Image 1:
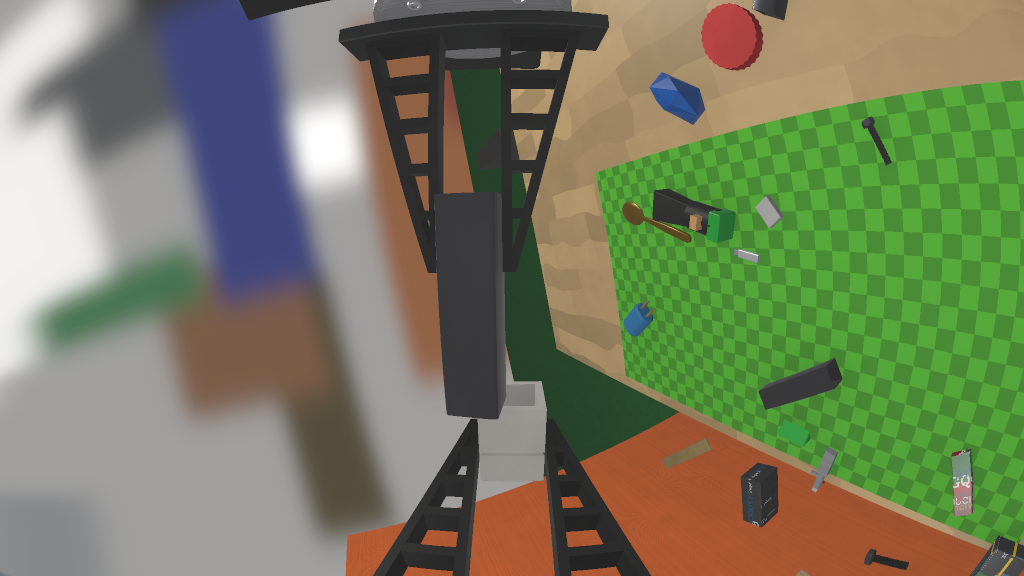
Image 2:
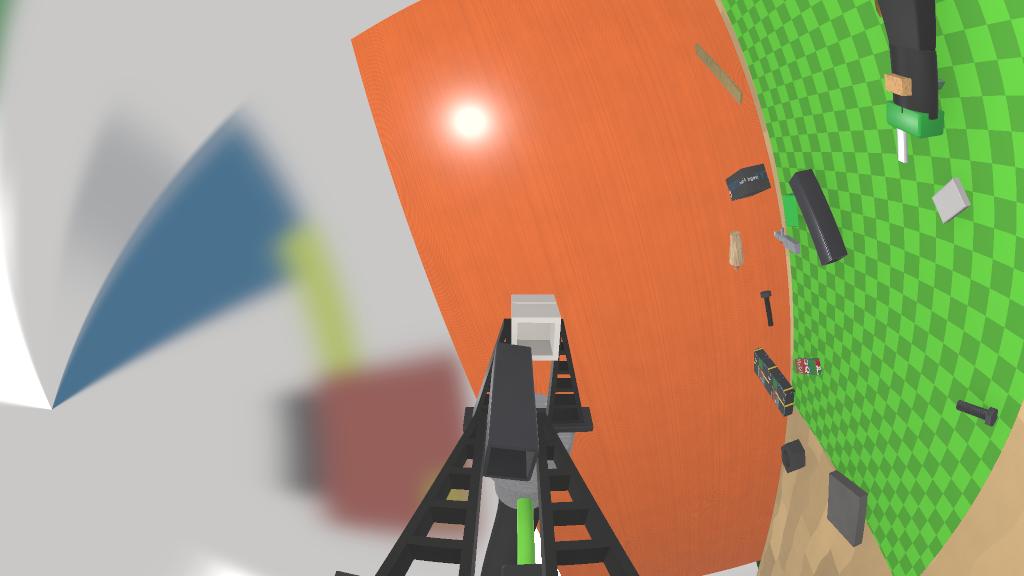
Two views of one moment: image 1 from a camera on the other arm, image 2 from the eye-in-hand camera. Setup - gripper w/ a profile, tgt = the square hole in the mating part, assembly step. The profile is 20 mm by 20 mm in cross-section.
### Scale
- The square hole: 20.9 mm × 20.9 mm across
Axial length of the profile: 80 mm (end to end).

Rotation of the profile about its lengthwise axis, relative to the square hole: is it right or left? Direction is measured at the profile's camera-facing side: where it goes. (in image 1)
left
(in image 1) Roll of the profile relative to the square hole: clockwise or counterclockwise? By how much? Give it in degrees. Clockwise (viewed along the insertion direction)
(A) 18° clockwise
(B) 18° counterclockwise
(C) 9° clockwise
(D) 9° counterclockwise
C
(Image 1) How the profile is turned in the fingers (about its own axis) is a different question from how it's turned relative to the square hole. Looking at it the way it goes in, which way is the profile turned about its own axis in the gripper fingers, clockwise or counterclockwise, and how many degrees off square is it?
9° clockwise
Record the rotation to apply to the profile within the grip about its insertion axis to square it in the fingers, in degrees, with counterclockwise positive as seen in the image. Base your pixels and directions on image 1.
+9°
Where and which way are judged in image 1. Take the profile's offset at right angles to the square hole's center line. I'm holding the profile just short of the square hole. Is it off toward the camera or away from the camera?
It's off toward the camera.
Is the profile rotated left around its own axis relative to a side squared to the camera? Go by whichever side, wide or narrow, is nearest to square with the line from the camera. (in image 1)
yes
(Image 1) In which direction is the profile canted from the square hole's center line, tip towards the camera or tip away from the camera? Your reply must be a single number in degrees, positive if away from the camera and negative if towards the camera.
1
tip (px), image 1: [477, 404]
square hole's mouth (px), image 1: [512, 394]
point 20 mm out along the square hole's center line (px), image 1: [512, 350]
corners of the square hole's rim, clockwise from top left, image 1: [488, 384], [535, 384], [538, 405], [485, 405]
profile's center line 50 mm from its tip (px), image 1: [472, 278]
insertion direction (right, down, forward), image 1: [0.00, 0.98, 0.17]
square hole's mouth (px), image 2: [535, 339]
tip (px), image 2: [511, 359]
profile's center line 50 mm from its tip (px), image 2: [510, 416]
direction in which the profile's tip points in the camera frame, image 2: [0.01, -0.35, 0.94]
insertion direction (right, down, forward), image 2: [0.00, -0.33, 0.94]
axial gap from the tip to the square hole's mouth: 1.5 mm
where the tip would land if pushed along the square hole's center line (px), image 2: [511, 358]
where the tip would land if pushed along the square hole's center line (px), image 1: [477, 408]
